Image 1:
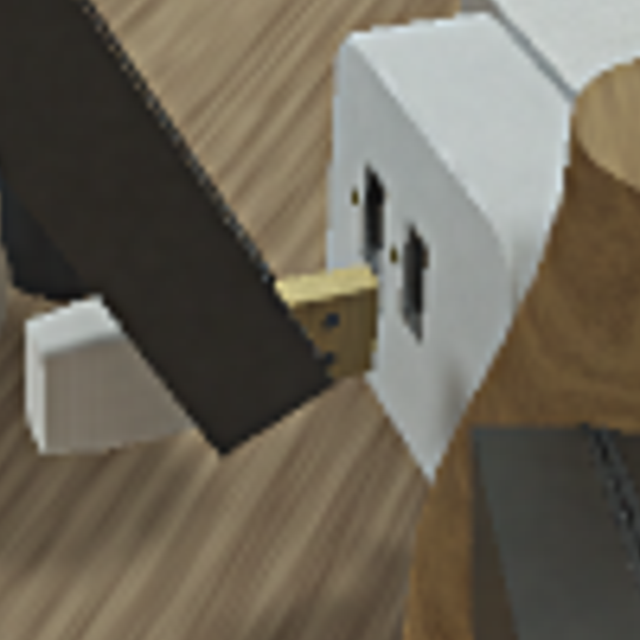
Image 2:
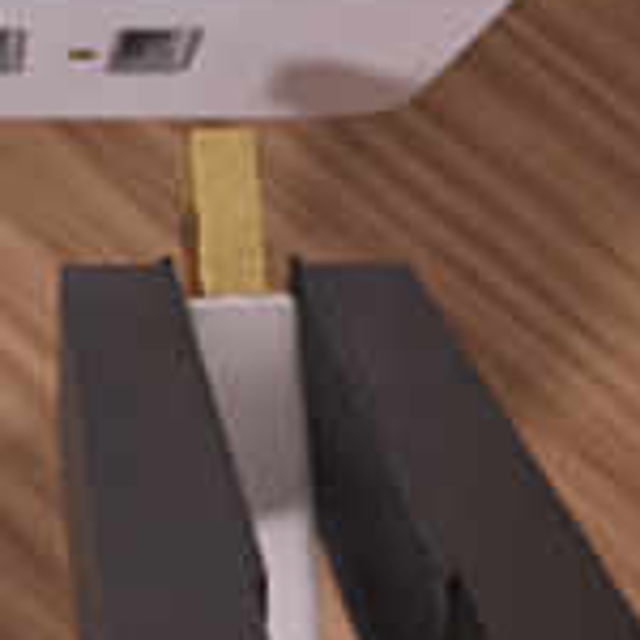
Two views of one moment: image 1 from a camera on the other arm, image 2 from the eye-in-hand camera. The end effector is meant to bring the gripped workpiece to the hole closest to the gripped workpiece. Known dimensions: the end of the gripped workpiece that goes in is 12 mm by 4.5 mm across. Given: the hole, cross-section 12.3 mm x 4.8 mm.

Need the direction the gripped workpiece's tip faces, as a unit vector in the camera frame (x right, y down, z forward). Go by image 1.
[0.91, -0.17, 0.37]

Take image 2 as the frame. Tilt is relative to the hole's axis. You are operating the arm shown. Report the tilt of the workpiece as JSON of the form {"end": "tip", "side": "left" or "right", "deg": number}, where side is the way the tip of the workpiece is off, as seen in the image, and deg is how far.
{"end": "tip", "side": "left", "deg": 2}

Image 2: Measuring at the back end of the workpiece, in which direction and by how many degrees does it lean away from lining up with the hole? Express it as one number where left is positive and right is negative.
-2°

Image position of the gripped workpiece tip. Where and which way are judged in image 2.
(213, 145)

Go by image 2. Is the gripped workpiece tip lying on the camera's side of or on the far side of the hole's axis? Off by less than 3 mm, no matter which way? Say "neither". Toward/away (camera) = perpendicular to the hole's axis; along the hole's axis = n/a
neither

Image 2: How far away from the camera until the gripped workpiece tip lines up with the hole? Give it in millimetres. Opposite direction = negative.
-0.8

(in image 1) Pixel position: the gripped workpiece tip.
(370, 317)

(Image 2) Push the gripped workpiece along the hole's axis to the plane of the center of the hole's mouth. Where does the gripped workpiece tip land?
(209, 52)

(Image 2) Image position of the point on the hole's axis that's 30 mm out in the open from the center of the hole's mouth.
(165, 473)

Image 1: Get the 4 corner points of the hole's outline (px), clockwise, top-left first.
(409, 225), (426, 249), (419, 337), (402, 312)

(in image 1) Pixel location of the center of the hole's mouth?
(414, 281)

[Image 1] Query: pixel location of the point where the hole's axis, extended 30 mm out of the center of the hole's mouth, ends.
(157, 332)

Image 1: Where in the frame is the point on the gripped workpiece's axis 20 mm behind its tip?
(198, 354)

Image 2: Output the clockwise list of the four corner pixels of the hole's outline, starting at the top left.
(126, 29), (195, 29), (177, 71), (113, 71)

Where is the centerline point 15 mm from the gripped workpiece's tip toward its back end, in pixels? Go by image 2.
(230, 354)

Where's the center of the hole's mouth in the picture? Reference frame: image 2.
(152, 51)

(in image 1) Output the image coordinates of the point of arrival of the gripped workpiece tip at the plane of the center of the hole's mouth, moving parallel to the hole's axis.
(428, 306)

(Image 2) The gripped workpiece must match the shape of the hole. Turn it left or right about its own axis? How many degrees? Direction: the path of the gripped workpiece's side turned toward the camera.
0°
